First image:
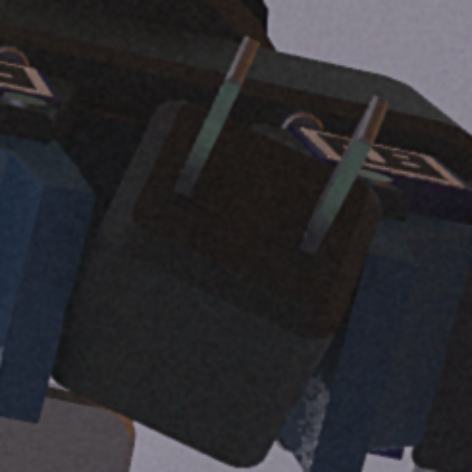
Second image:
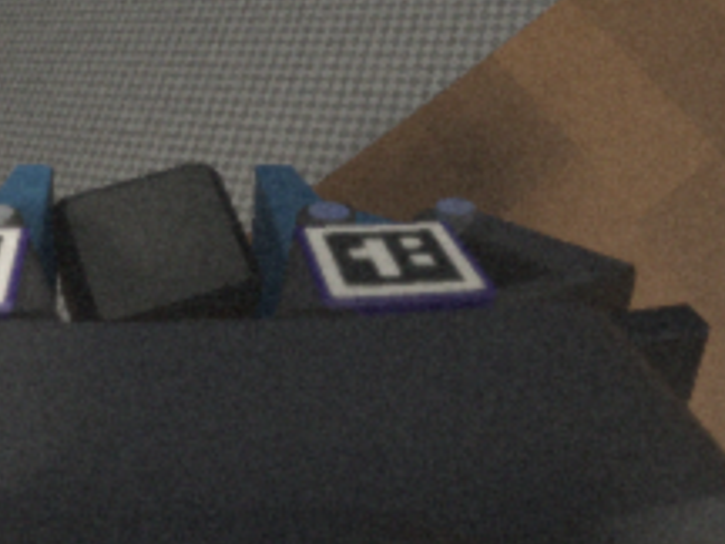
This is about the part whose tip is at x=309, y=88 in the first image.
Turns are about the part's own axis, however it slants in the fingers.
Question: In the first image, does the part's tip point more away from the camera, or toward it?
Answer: Toward
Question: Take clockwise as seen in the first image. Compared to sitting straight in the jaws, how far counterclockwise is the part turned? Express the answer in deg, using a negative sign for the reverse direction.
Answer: -17
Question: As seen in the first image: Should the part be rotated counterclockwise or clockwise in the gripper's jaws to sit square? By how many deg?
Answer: 17° counterclockwise
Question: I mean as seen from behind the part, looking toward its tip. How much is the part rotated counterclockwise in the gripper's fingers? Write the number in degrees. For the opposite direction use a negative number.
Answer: 17
